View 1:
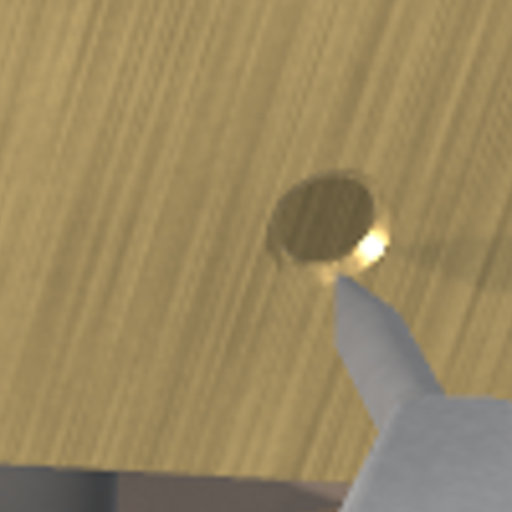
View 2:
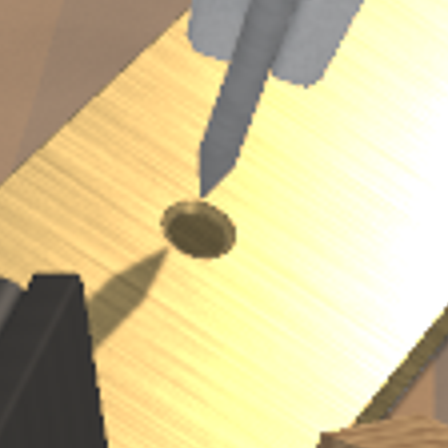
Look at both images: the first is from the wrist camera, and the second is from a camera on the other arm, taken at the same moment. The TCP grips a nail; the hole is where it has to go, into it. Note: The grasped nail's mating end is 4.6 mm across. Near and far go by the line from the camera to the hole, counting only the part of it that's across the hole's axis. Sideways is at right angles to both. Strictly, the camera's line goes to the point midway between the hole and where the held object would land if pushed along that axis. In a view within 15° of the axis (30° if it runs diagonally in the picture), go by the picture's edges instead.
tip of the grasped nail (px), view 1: [339, 277]
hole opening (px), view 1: [330, 226]
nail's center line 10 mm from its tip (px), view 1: [384, 361]
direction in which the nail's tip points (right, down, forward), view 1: [-0.41, -0.36, 0.84]
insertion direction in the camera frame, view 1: [-0.41, -0.36, 0.84]
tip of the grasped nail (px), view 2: [203, 195]
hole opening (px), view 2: [198, 229]
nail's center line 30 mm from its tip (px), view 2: [267, 18]
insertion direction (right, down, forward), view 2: [-0.40, 0.59, 0.70]
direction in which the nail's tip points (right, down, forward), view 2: [-0.39, 0.59, 0.71]
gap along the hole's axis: 4.8 mm
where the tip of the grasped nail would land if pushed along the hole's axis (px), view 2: [193, 222]
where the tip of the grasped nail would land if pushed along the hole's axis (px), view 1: [319, 240]
